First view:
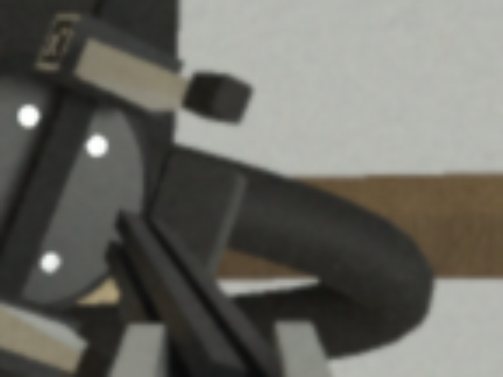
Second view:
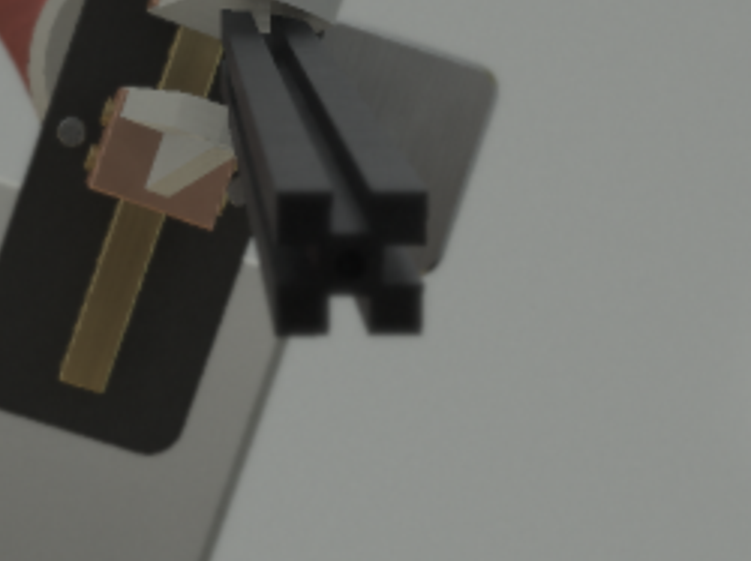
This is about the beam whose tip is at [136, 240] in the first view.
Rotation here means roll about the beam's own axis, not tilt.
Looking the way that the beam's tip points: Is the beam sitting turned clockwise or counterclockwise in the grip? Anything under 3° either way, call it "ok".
clockwise
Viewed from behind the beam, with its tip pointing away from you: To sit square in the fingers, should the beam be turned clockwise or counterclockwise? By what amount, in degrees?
counterclockwise, 20°
